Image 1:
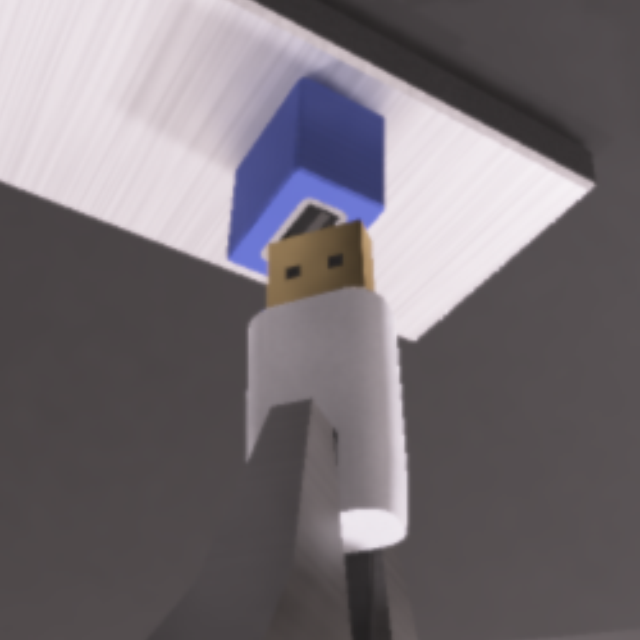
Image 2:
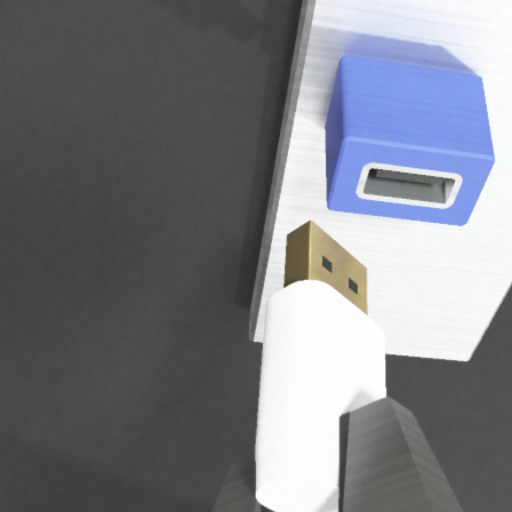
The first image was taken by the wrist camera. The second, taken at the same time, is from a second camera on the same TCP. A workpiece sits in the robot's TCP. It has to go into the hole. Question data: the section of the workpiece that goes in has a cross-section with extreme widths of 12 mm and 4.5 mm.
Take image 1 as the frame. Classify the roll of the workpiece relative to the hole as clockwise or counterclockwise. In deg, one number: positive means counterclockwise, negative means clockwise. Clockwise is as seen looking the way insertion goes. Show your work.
Across its tip, its midline runs from (274, 254) to (366, 229)
Matched to the hole, that would run from (296, 270) to (345, 210)
So it's rolled about 39° clockwise
=> -39
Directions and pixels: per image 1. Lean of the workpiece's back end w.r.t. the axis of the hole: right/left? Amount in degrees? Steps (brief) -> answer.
Tip at (319, 241)
20 mm back along its center line: (323, 379)
If it were straight, that would be at (313, 380)
The difference has a component of 10.1 px right
At about 9.03 px/mm, that's 10.1 / 9.03 = 1.1 mm
Its back end leans asin(1.1 / 20) = 3° that way, so its tip points left
=> 3° right
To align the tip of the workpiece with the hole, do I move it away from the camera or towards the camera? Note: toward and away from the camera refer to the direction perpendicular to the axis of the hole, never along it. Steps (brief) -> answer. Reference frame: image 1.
Image 1: tip at (319, 241), hole at (302, 236)
Image 2: tip at (327, 251), hole at (408, 186)
Let g be the gap along the axis, d the offset away from image 1's camera, and s the offset to the right in image 1
s ≈ 2.2 mm
In image 1 it looks 0.5 mm out along the axis: 0.75 g + 0.66 d - 0.01 s = 0.5
In image 2 it looks -11.6 mm across the axis (right is positive): 0.99 d - 0.15 s = -11.6
Solving: g = 10.7 mm, d = -11.4 mm
=> Away
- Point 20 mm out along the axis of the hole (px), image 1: (295, 358)
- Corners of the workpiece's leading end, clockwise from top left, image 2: (285, 233), (311, 217), (368, 267), (343, 281)
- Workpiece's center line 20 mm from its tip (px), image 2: (325, 369)
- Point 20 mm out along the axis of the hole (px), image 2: (418, 298)
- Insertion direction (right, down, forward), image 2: [-0.03, -0.87, 0.49]
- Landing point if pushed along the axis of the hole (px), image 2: (326, 193)
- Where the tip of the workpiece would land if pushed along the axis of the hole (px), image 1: (322, 176)
